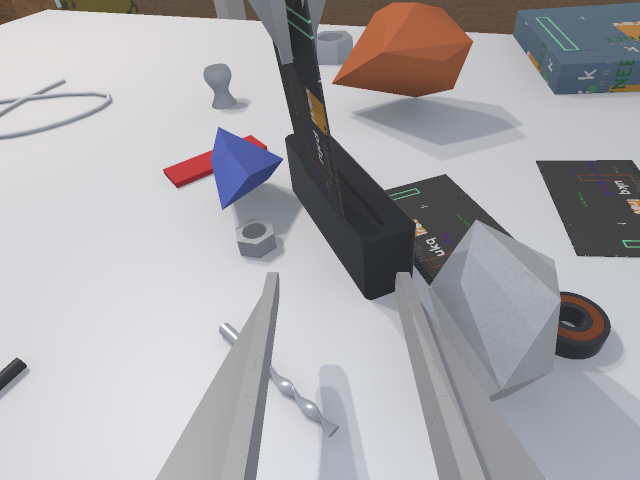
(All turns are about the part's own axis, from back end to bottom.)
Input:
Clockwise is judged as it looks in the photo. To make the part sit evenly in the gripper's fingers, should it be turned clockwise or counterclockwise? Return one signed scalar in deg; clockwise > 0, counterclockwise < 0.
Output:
11
